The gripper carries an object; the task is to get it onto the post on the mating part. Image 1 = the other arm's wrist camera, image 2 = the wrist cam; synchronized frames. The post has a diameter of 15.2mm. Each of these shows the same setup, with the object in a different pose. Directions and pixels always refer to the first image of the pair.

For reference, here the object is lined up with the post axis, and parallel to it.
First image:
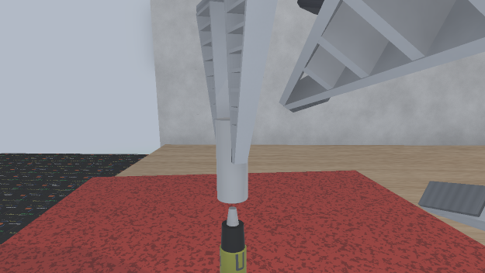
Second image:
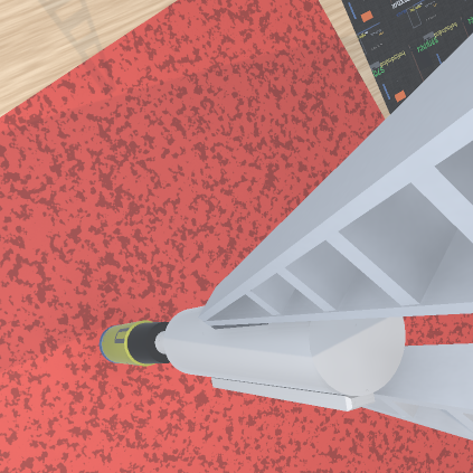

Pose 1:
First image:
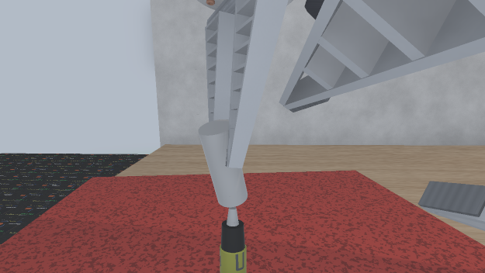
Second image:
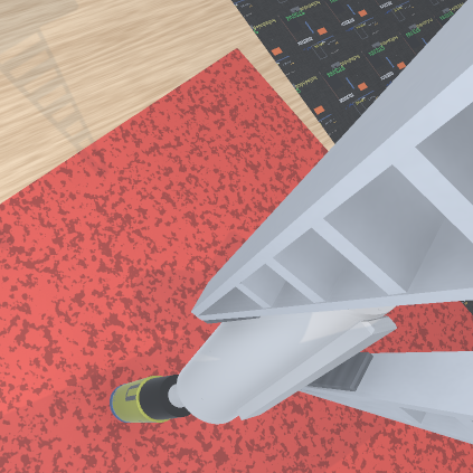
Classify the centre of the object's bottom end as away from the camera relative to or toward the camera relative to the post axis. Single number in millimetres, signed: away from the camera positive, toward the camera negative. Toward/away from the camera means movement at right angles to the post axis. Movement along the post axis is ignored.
+0.2
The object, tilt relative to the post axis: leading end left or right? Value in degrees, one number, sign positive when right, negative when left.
+11
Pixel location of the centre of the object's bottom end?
(232, 197)

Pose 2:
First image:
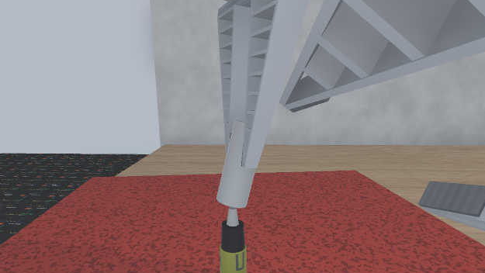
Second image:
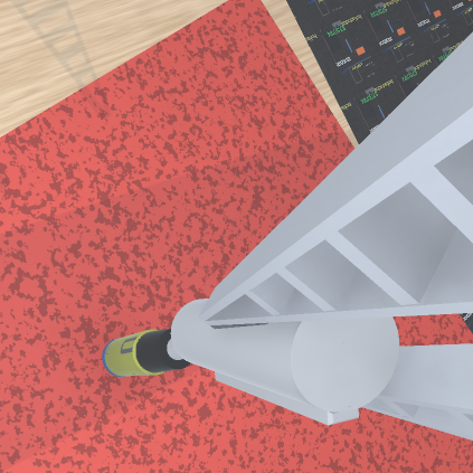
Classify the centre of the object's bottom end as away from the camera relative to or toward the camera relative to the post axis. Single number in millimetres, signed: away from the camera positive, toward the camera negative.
-3.6
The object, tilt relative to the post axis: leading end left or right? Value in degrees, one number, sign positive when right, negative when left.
-14
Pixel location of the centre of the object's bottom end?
(231, 202)

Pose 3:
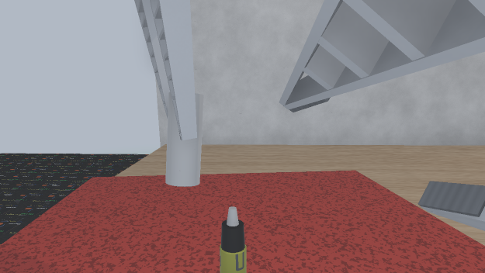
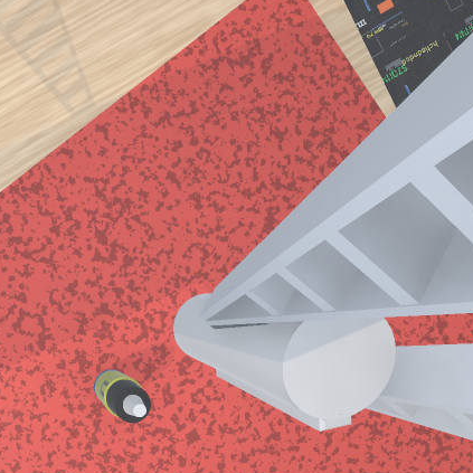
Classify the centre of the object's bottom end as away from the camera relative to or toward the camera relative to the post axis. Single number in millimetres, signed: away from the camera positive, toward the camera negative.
-12.9
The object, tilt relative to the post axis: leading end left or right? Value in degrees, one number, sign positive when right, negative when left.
-5
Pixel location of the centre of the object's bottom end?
(182, 183)
